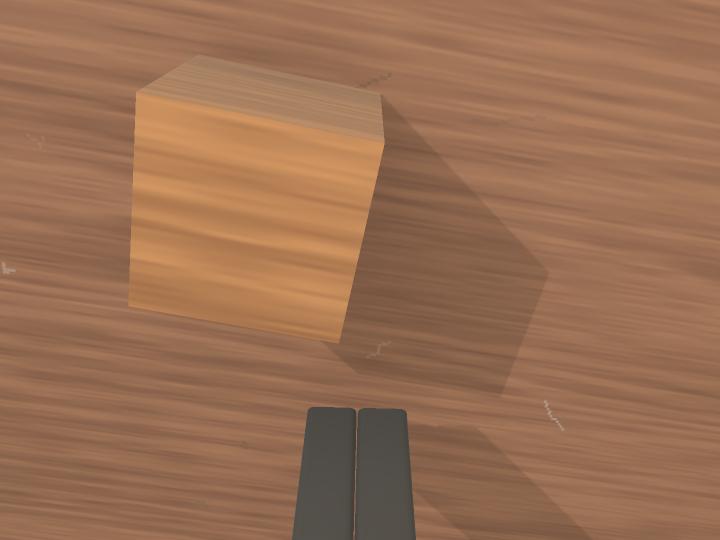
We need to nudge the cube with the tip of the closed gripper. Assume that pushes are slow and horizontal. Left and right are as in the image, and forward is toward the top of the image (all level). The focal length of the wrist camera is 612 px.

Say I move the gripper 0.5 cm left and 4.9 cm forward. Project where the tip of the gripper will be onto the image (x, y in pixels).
(327, 214)

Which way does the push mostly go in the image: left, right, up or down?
up

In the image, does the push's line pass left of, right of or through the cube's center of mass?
Right of it

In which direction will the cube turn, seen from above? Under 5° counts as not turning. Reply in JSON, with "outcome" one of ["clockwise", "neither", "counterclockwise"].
{"outcome": "counterclockwise"}

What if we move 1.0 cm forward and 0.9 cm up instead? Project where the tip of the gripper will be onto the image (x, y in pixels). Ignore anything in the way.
(355, 423)

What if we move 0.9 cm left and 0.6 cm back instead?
(316, 451)

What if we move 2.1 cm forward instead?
(356, 349)
